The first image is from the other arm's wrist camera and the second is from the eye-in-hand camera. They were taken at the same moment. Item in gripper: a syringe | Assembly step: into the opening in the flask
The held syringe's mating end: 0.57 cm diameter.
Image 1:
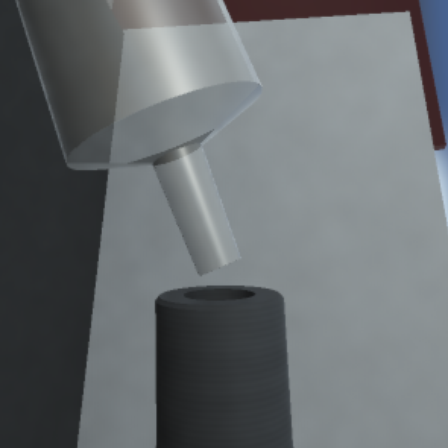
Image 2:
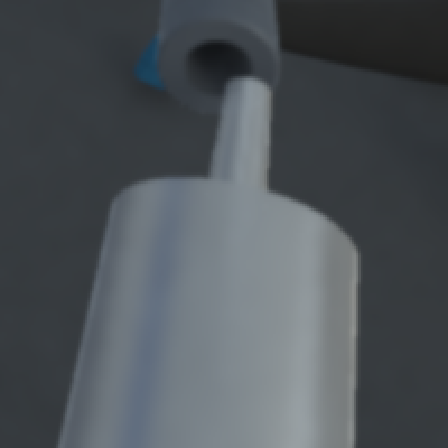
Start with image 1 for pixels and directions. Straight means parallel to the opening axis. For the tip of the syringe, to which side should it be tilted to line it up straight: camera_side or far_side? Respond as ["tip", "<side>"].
["tip", "far_side"]

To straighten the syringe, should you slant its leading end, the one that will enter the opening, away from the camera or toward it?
away

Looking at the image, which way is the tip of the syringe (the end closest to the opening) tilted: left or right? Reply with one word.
right

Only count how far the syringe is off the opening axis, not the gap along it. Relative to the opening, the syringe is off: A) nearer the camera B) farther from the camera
A
